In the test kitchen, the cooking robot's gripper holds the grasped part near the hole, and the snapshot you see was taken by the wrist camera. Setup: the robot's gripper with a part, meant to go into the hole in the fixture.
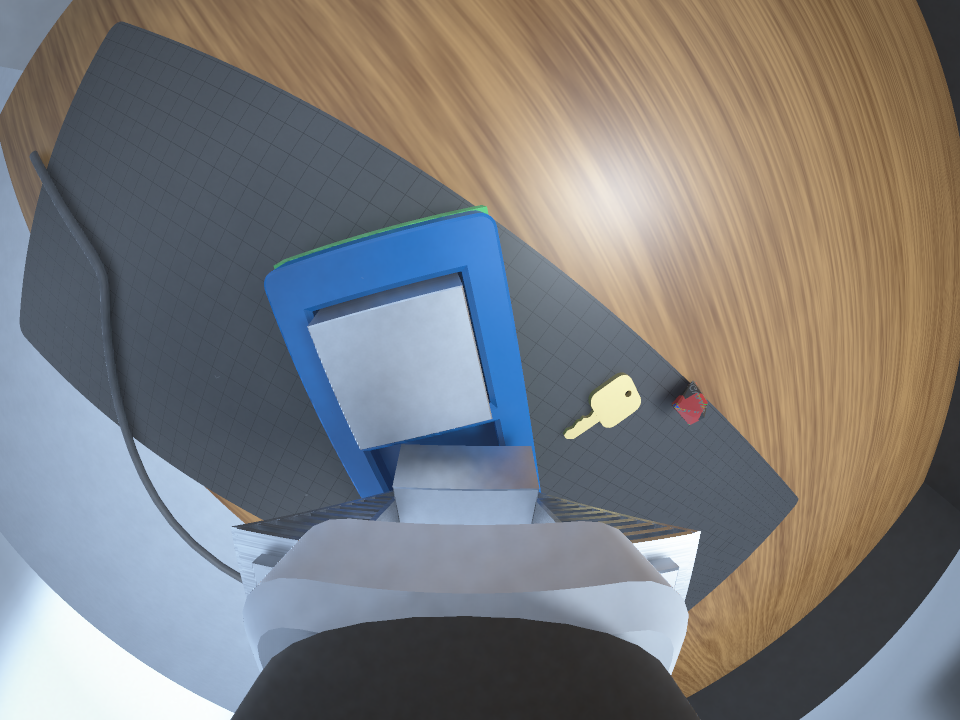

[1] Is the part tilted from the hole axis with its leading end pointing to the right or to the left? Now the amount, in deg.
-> right, 7.4°
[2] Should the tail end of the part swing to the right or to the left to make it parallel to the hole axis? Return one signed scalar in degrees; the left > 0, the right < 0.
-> -7.4
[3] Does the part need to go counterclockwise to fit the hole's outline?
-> Yes
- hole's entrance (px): (447, 484)
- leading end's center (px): (465, 488)
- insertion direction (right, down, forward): [-0.15, -0.44, 0.89]
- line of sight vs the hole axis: 44.8°
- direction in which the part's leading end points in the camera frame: [-0.02, -0.48, 0.88]
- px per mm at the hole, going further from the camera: 1.7
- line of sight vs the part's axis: 48.0°
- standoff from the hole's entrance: 5.2 mm
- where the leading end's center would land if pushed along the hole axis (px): (464, 479)
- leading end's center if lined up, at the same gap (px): (448, 493)
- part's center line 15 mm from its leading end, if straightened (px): (470, 515)
